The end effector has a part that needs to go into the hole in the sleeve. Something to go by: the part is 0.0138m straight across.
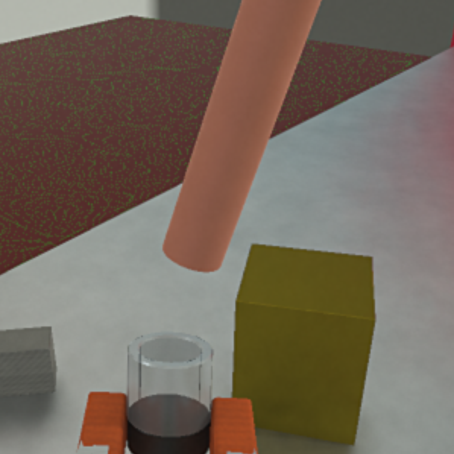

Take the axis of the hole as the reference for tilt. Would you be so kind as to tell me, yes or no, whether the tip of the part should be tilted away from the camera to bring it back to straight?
No

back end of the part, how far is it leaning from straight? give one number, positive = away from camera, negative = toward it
-12°

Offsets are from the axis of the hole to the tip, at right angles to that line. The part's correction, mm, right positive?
-4.2 mm

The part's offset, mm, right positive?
4.2 mm

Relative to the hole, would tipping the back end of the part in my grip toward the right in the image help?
No

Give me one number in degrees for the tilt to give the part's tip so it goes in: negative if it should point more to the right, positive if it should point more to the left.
-15°

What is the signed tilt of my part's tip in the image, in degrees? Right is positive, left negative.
-15°

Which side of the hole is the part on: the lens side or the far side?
the far side

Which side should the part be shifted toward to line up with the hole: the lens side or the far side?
the lens side

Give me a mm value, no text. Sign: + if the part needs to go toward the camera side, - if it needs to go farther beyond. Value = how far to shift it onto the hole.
1.5
